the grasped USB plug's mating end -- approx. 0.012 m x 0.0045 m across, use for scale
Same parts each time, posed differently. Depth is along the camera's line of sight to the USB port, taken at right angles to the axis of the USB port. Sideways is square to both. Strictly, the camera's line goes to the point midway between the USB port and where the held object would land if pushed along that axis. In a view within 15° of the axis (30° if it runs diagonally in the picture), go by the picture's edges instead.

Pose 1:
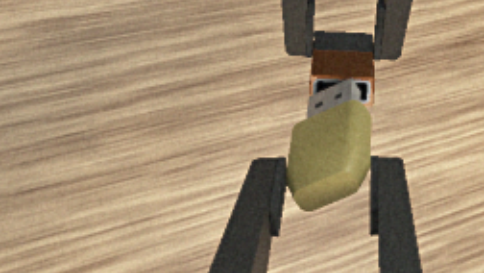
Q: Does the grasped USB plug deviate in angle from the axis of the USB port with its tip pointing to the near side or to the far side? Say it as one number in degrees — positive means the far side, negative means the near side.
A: -3.5
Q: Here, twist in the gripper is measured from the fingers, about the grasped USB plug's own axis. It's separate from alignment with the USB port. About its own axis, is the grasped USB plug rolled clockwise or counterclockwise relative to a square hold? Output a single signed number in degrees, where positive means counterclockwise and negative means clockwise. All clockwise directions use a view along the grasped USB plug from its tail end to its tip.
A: 27.1
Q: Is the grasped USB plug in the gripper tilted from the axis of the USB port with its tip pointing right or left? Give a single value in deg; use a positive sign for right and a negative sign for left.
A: 1.5
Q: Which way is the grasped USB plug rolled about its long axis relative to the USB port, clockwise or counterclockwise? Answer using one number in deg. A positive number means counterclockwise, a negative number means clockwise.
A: 31.4
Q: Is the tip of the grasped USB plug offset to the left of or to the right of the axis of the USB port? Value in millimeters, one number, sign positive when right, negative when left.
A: -1.8
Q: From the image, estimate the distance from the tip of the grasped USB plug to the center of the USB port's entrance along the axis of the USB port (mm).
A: 2.0

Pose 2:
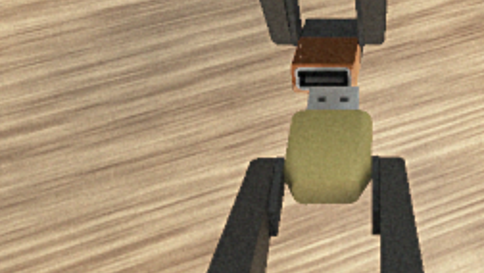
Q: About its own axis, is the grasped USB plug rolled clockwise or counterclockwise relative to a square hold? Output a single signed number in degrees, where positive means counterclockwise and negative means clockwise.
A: 0.0
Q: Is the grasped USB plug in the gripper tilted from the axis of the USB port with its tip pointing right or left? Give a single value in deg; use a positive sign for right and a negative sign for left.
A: -4.4
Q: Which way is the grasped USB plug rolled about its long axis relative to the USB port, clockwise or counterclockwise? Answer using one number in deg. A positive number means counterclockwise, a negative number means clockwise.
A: -2.3
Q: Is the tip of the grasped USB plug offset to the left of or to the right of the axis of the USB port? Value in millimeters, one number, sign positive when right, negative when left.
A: 3.5
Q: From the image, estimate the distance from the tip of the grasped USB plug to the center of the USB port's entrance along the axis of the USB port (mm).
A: 6.1

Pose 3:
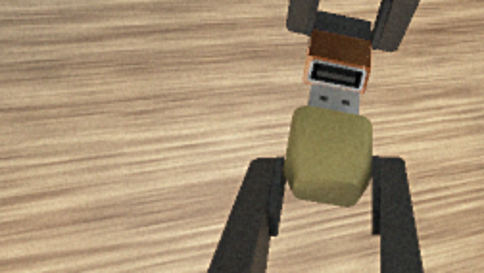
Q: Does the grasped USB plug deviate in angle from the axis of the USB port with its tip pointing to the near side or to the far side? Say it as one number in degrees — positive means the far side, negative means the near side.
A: 0.0
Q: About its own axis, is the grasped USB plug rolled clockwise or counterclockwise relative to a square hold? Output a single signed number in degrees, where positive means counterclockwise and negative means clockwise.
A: -13.3
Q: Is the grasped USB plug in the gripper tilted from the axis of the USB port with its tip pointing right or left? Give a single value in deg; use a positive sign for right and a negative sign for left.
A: 0.0
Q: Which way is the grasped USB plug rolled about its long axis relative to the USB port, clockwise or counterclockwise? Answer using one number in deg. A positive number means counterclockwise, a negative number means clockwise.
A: 0.6
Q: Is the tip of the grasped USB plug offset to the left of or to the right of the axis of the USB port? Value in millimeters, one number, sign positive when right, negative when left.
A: -0.2
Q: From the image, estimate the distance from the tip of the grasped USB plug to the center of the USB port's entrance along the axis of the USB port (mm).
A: 5.3

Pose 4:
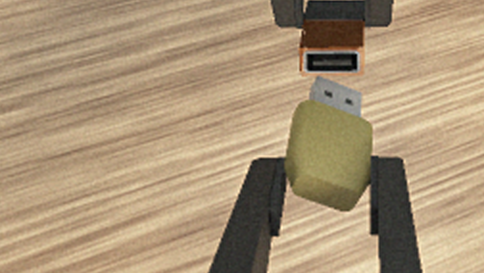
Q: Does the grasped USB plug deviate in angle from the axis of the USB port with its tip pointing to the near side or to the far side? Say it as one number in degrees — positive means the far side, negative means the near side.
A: -1.0
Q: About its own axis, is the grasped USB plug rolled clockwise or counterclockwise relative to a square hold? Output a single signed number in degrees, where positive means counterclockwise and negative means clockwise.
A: -25.3
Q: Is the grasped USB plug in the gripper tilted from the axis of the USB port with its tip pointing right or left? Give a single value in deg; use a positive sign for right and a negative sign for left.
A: 1.0
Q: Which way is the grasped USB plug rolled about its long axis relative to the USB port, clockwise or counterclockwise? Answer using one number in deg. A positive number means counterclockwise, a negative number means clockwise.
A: -25.3
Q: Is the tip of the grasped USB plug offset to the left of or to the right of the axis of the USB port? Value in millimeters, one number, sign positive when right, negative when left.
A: 1.7
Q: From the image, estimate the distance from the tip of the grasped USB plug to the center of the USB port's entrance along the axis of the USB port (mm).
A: 5.8

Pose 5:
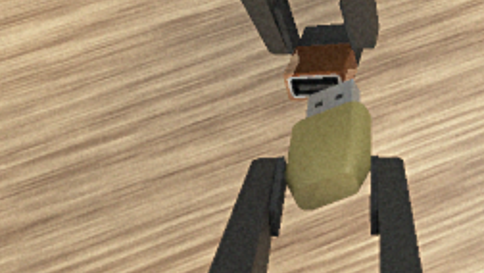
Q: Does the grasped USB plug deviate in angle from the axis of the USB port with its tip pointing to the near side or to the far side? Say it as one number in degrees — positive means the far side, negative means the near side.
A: 4.4
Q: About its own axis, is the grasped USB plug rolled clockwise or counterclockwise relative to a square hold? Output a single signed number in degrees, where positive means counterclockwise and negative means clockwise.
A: 24.3
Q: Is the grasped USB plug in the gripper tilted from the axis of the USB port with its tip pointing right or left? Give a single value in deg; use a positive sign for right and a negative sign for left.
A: -8.2
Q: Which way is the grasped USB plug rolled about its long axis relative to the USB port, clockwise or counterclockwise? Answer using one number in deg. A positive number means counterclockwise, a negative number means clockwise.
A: 14.5
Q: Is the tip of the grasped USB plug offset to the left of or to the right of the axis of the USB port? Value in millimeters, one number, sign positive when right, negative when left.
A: 5.1
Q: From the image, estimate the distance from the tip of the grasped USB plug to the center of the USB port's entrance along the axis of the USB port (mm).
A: 8.0

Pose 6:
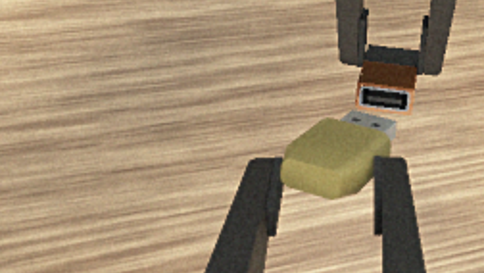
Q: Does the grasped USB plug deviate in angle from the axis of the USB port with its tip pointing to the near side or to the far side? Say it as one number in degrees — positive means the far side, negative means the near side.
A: 8.4
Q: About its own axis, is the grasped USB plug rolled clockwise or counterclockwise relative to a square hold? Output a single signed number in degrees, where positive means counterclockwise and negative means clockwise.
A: -7.1
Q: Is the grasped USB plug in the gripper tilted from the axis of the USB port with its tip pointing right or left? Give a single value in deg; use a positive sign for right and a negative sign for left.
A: 16.9
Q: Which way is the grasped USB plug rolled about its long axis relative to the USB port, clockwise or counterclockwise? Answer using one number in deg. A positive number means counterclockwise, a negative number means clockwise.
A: 0.7
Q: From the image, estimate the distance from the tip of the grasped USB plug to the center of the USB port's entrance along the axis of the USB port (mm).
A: 24.9

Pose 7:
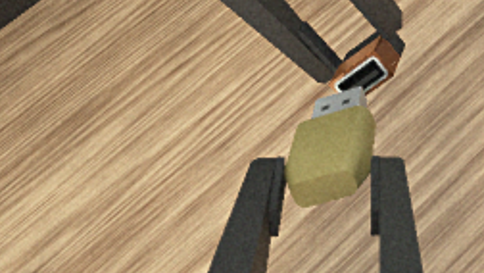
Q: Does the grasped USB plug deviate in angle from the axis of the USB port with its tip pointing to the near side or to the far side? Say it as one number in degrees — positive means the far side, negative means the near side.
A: -4.8
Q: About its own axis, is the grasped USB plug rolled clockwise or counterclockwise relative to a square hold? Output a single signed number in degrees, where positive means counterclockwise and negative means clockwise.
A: 20.3
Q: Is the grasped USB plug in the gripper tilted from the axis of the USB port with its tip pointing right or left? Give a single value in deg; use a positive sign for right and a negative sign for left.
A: -8.4
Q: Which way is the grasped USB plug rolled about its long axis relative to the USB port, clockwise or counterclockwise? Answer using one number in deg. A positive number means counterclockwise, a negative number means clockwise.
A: -19.3
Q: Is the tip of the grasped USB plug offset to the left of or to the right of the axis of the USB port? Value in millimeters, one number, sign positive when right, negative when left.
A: -2.0
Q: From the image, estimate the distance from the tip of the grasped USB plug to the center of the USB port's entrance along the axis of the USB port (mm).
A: 12.2

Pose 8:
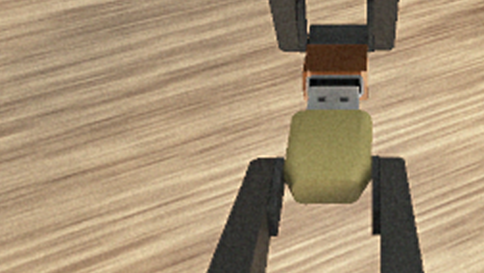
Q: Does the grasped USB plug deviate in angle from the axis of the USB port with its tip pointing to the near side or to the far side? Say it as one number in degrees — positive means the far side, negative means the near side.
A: 0.0
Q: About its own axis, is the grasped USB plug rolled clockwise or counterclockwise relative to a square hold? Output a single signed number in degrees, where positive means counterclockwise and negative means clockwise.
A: 0.0
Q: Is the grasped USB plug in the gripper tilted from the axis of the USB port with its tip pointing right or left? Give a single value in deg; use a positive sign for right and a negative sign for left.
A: 0.0
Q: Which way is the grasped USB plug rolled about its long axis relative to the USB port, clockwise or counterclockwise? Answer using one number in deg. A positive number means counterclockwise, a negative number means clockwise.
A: 0.0
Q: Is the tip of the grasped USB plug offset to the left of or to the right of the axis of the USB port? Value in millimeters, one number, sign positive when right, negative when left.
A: 0.0
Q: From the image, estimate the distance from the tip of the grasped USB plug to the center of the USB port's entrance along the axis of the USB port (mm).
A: 3.1
